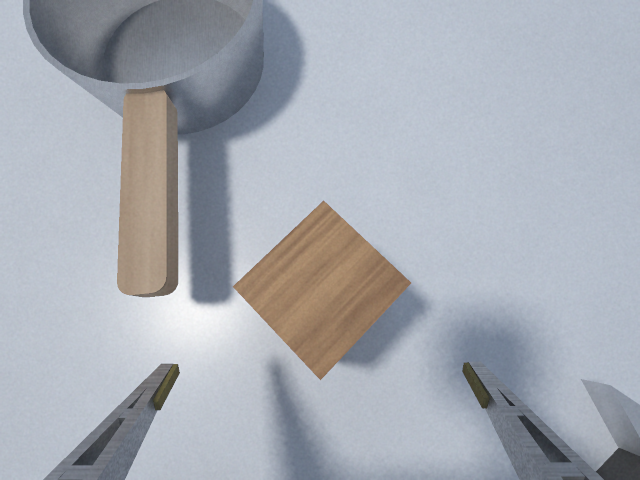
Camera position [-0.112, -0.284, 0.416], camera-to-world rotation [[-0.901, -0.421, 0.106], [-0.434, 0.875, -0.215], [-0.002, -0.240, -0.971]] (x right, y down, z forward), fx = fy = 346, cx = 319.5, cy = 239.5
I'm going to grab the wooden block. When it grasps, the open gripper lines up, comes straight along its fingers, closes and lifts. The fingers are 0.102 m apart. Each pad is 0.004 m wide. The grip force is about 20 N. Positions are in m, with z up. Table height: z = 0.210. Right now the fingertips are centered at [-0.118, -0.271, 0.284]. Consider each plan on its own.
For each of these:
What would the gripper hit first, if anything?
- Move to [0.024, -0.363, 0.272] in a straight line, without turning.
The wooden block
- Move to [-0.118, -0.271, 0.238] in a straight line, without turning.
Nothing
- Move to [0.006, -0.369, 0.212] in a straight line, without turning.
The wooden block
